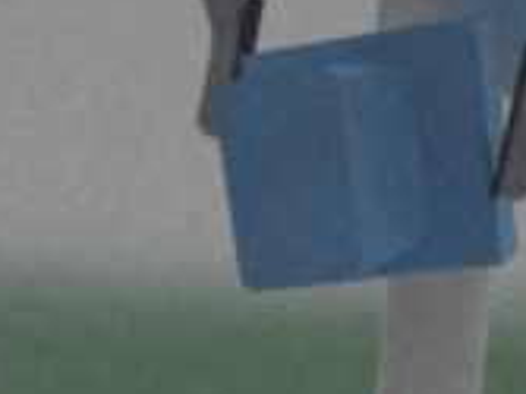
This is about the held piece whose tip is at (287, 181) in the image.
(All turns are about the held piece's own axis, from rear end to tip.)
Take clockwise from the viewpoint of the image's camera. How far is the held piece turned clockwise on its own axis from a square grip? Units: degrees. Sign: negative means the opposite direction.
-19
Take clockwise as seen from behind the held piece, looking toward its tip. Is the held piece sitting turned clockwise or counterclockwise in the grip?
Clockwise
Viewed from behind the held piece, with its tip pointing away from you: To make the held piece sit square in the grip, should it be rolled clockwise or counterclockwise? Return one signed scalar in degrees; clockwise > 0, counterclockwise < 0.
-19
